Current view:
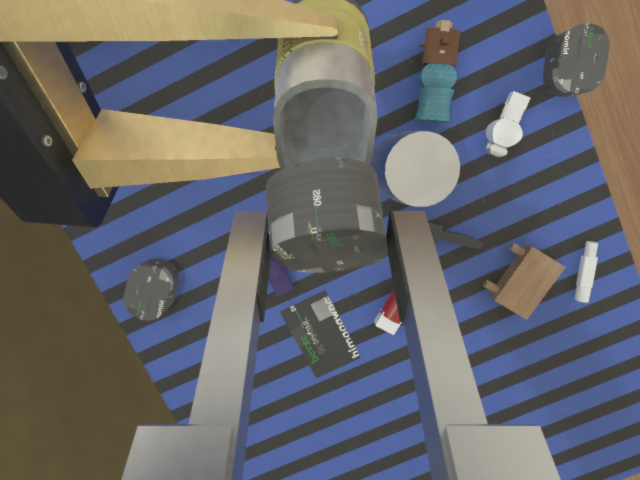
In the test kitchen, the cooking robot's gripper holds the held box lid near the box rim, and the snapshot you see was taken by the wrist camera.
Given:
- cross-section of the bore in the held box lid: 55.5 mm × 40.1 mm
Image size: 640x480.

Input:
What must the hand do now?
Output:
Tilt the held box lid's tail end 4.9 degrees left and 17.4 degrees closer to the camera, pivoting on its leading end. Twist it 12.3 degrees clockwise, as seen from its tail end. Shift the held box lid 19 mm closer to the camera. Then slide it straight on.
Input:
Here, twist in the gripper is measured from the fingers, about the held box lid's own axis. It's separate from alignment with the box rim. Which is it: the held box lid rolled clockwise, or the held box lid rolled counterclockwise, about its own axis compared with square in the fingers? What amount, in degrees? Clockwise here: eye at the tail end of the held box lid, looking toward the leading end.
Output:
11.5 degrees counterclockwise
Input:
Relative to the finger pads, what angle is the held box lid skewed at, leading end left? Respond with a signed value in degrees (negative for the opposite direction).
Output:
5.4
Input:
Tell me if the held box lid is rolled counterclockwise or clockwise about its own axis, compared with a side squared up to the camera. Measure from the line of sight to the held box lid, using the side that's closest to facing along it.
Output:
counterclockwise
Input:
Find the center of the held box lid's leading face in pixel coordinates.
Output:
(325, 192)
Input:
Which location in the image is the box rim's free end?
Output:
(324, 140)
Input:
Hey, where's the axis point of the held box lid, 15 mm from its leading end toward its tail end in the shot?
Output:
(329, 226)
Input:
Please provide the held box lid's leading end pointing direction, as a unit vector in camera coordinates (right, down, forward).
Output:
[-0.09, -0.95, 0.31]
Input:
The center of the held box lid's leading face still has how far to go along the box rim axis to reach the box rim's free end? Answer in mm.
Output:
10 mm
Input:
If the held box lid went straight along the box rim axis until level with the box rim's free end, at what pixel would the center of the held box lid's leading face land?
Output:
(325, 174)
